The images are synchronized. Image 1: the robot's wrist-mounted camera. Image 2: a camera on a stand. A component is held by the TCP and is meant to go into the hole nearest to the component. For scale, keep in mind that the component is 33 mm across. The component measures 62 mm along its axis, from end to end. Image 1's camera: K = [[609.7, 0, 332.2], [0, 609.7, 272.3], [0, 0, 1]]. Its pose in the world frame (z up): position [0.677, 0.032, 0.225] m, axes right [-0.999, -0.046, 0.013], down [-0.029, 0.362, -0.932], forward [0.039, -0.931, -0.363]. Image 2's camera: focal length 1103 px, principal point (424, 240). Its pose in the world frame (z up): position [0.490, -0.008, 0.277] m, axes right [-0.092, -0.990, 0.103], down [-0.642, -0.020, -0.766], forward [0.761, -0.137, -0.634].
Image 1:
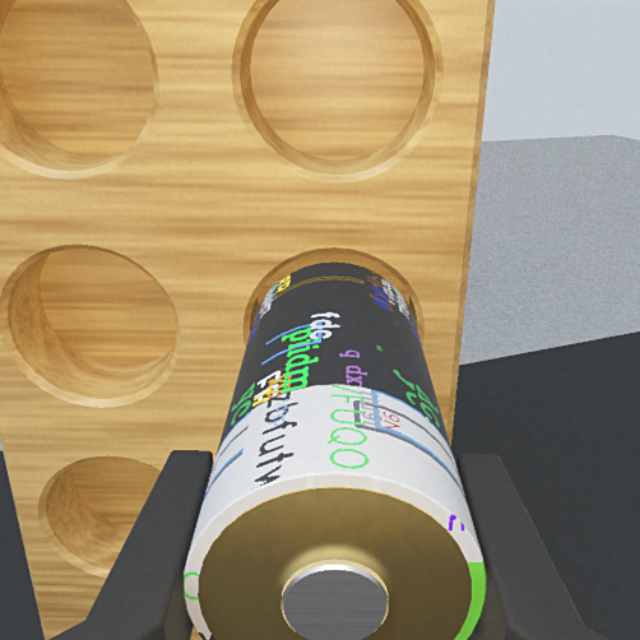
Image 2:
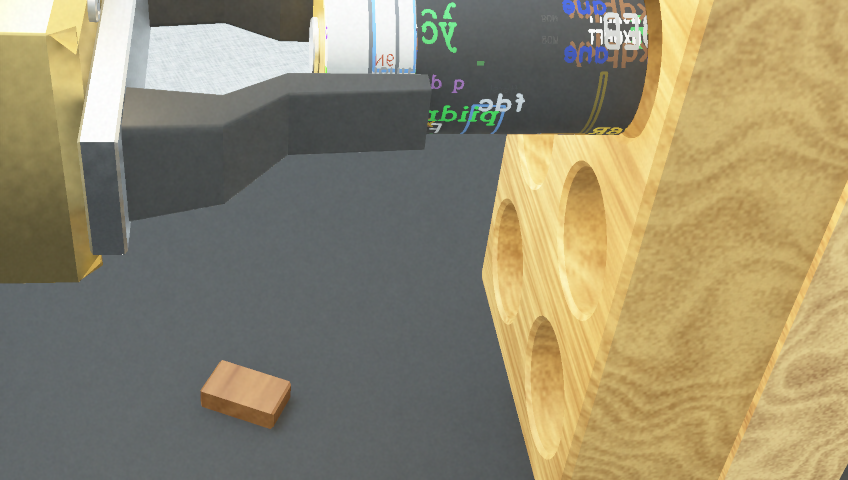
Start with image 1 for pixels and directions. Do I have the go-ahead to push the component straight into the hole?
Yes. It's lined up and straight, so slide it straight in.
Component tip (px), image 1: (333, 338)
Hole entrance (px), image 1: (333, 333)
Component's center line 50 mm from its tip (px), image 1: (334, 522)
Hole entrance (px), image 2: (627, 53)
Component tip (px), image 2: (619, 53)
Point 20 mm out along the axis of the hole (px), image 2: (531, 50)
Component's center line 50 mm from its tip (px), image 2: (374, 48)
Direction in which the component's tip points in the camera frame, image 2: [0.98, -0.01, 0.17]
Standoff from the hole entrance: 2 mm
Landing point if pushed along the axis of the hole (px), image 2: (627, 53)
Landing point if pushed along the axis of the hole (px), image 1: (333, 334)

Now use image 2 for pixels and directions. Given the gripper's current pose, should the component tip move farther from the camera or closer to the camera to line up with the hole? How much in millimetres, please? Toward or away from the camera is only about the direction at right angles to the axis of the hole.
0 mm
